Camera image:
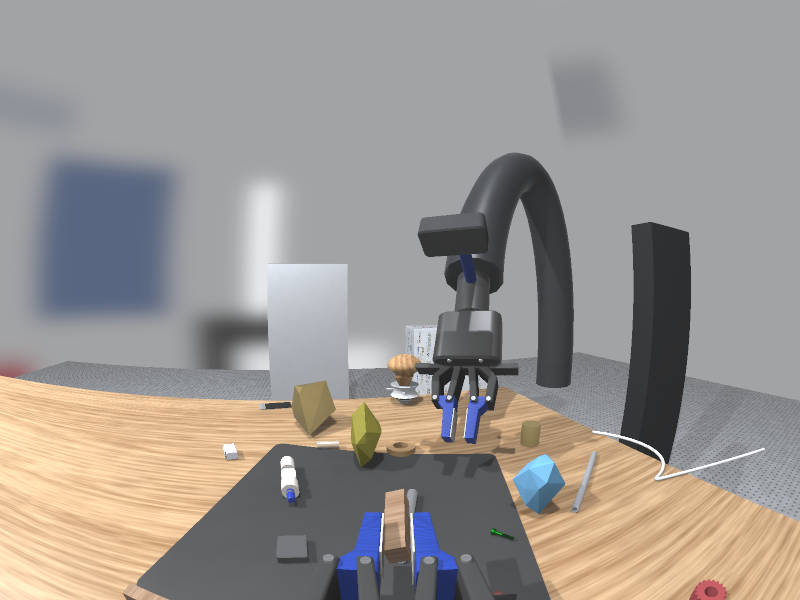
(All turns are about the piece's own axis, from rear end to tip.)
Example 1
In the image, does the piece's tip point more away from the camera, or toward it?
Away
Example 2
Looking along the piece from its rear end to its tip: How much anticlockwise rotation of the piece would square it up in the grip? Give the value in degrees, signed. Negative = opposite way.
-17
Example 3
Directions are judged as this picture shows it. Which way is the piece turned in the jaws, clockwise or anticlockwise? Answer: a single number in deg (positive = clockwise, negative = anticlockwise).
-17
